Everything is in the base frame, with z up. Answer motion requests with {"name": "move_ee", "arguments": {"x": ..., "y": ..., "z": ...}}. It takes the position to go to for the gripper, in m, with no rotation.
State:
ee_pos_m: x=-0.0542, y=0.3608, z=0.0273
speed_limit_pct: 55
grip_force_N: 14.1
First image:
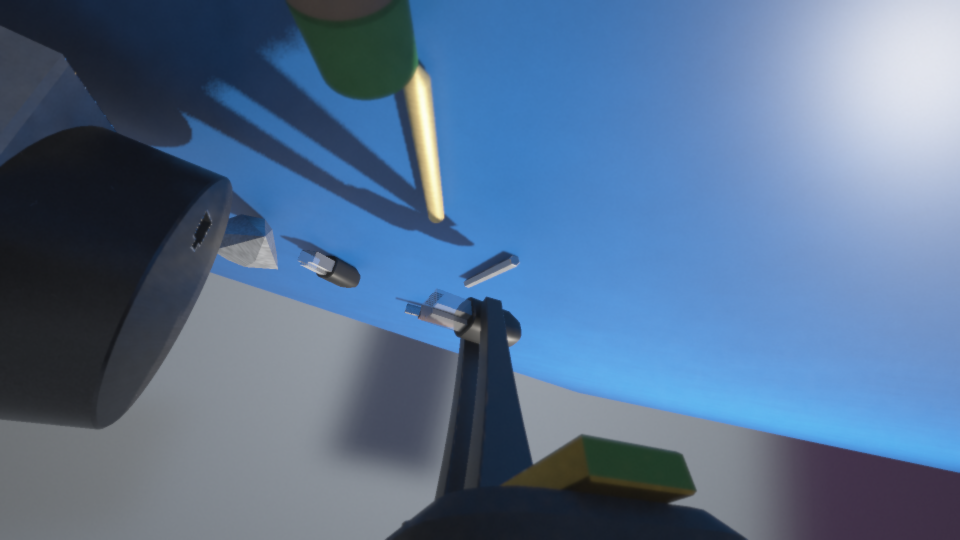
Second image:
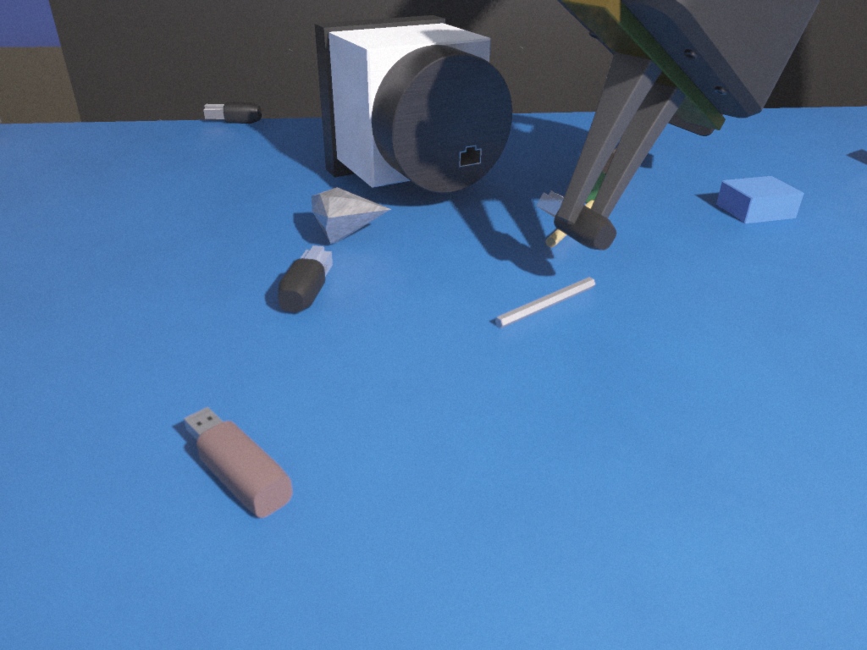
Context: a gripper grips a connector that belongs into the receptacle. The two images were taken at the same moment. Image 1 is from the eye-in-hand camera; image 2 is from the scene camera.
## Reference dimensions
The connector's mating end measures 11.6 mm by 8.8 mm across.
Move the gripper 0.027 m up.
{"name": "move_ee", "arguments": {"x": -0.0542, "y": 0.3608, "z": 0.0543}}
